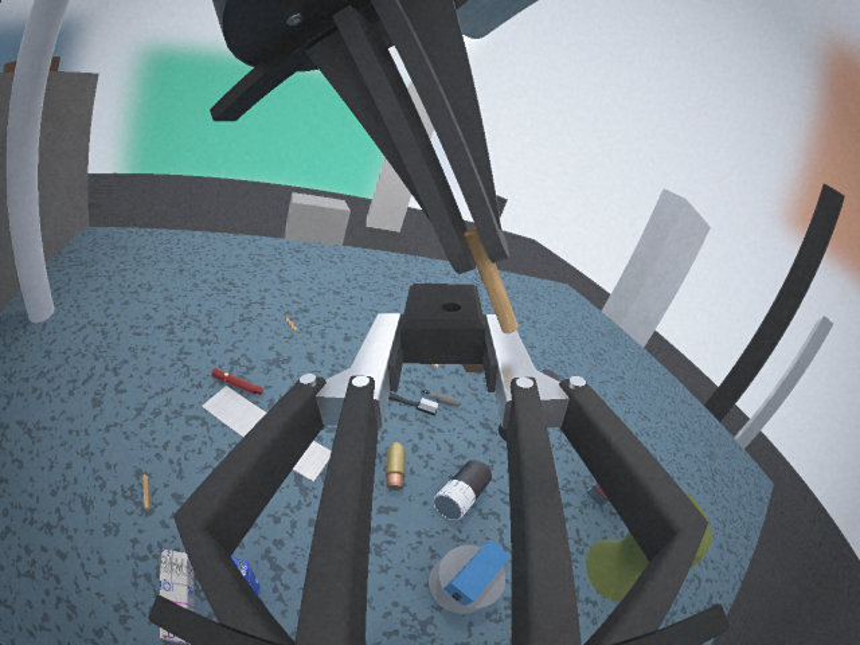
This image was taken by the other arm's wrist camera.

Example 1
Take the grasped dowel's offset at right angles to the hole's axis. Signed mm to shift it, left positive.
20.1 mm

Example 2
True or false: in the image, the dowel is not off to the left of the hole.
True

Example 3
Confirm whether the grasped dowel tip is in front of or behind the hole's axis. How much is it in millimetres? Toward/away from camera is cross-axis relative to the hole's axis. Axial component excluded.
In front, 14.5 mm

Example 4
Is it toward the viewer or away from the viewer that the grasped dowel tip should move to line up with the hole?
Away

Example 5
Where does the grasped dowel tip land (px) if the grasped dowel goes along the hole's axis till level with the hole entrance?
[510, 333]

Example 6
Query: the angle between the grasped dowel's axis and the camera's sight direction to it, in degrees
59 degrees

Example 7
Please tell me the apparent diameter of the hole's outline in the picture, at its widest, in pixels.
20 px

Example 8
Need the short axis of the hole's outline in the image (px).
9 px

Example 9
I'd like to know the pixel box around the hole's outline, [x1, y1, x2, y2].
[441, 302, 460, 311]

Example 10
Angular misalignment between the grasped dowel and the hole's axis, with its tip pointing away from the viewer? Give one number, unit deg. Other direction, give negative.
0

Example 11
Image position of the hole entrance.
[451, 307]

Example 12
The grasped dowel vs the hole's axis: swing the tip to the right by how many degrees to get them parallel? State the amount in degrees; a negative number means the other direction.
-24

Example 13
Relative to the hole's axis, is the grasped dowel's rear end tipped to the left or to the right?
Left

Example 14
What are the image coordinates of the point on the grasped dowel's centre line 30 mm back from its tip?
[476, 241]

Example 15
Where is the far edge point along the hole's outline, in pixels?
[452, 302]

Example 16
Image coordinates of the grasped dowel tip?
[510, 330]

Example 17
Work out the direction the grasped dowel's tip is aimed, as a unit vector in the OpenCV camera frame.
[0.40, 0.82, 0.41]
